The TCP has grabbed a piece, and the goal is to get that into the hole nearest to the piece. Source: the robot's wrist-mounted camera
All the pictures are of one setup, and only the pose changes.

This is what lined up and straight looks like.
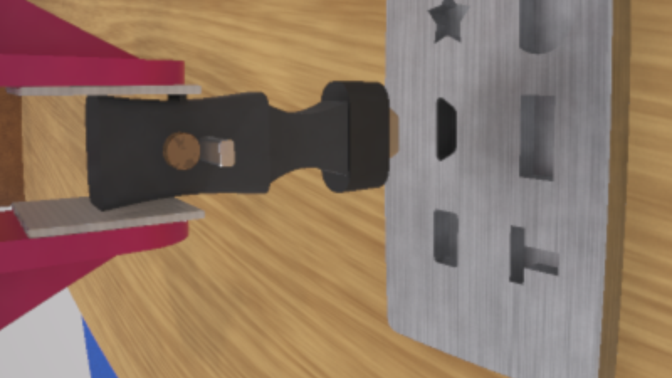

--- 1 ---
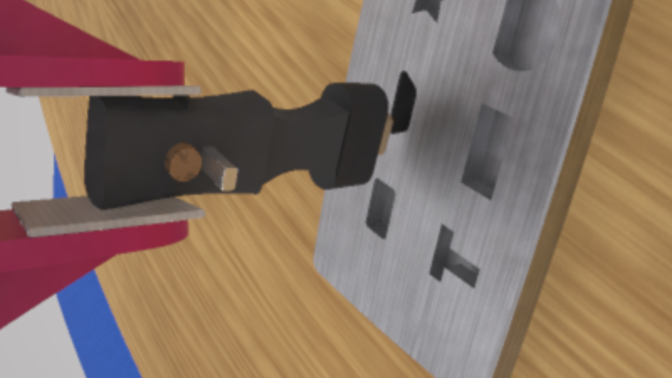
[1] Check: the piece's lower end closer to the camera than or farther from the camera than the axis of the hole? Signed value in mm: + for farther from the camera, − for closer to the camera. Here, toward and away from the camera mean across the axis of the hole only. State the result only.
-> 0.8
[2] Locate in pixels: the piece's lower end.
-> [382, 133]

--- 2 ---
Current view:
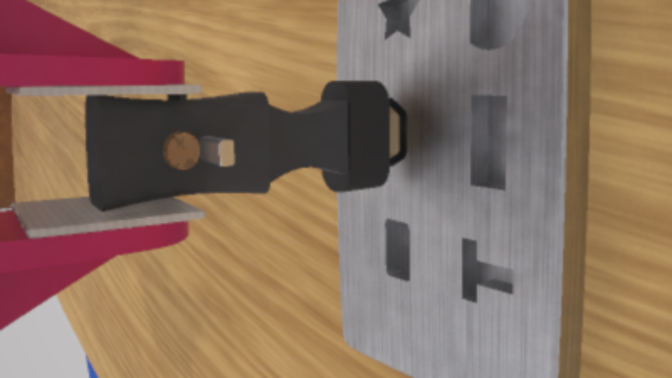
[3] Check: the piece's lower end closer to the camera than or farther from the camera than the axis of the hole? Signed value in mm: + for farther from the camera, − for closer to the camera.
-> 0.0
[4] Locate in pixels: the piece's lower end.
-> [392, 132]
